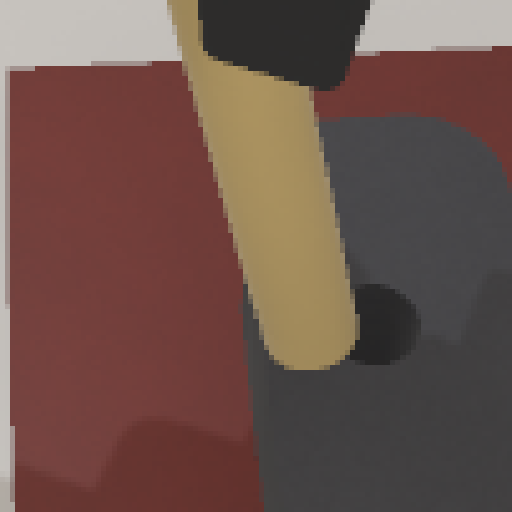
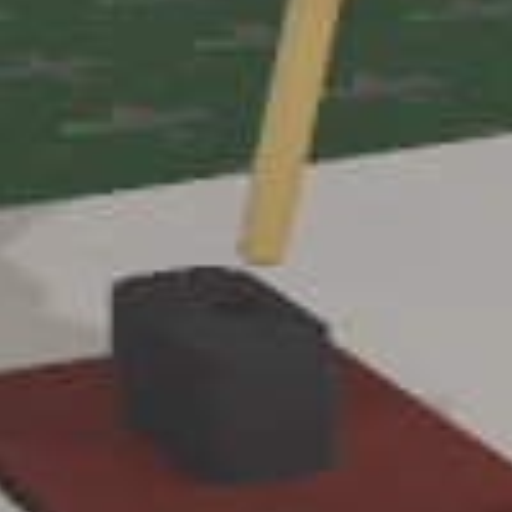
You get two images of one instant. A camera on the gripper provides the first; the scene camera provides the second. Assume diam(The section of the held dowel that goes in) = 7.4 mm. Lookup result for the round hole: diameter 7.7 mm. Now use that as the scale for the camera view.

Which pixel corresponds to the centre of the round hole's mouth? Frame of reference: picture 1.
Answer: [374, 324]
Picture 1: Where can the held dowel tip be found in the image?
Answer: [312, 338]
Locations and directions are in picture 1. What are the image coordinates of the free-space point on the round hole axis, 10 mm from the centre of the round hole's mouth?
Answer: [386, 264]
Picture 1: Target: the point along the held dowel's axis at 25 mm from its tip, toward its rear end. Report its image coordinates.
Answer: [262, 133]
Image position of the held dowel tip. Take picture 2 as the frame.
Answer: [258, 261]
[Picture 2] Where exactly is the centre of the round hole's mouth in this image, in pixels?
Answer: [233, 308]
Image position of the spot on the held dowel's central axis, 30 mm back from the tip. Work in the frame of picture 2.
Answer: [298, 72]
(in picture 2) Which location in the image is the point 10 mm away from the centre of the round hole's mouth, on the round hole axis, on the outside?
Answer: [231, 244]
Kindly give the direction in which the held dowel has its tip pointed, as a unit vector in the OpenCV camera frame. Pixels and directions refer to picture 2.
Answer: [-0.18, 0.92, 0.34]
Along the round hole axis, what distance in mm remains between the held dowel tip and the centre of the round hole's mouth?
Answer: 6 mm
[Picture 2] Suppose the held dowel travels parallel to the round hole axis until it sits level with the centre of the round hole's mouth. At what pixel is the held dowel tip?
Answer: [259, 296]
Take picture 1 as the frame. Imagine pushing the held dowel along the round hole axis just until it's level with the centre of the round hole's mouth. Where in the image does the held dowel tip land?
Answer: [308, 369]
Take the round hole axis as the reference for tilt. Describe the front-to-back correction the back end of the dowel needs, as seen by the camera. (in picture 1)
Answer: Leaning toward the camera
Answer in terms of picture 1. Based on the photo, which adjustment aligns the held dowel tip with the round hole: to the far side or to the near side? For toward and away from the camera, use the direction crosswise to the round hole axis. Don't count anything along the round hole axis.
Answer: Far side
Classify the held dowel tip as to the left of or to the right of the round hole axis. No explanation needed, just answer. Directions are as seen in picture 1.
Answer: Left
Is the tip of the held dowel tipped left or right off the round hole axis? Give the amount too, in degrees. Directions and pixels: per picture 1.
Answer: Right, 12°
